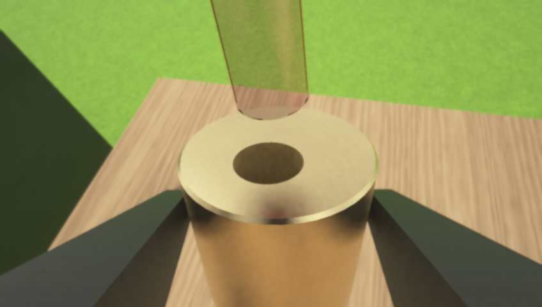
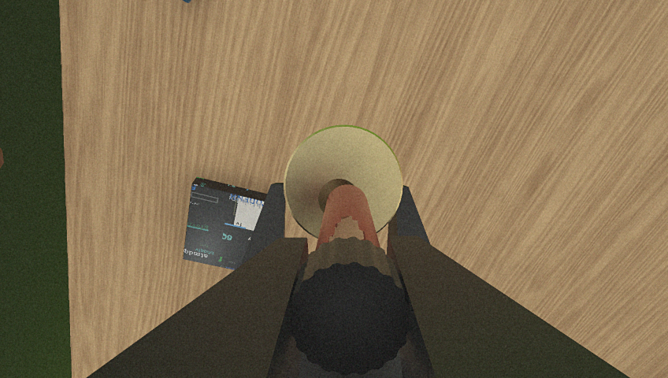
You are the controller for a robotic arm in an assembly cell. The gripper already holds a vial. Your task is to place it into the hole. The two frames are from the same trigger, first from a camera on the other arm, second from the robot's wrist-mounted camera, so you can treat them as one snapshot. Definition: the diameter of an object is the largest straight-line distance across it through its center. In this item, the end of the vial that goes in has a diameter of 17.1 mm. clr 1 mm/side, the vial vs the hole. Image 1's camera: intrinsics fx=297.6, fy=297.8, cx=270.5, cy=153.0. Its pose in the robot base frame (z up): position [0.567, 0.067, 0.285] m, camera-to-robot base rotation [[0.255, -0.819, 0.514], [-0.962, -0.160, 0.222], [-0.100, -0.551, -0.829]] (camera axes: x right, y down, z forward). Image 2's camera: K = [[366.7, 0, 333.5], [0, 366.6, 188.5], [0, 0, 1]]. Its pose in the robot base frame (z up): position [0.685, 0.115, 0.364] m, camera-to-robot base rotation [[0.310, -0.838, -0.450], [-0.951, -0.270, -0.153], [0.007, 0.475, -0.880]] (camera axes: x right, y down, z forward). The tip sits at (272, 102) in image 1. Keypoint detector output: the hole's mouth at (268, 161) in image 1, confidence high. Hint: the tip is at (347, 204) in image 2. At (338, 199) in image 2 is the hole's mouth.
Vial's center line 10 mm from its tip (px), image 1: (266, 61)
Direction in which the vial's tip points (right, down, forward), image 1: [0.15, 0.78, 0.61]
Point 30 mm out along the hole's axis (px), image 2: (346, 210)
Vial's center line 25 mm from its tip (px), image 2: (347, 220)
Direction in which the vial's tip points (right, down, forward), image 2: [0.03, -0.18, 0.98]
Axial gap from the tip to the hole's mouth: 17 mm
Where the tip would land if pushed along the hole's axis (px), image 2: (342, 198)
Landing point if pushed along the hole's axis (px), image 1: (274, 160)
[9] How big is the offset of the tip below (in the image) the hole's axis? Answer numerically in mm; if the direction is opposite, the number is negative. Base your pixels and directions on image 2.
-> 0
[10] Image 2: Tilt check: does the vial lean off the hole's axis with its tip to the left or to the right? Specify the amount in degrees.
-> 7° right
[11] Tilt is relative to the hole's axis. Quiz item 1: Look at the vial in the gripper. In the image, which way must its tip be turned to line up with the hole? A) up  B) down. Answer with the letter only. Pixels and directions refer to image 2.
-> B
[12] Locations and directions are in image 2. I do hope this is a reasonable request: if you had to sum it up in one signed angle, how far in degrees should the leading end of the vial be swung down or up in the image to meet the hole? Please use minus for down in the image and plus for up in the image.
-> -4°
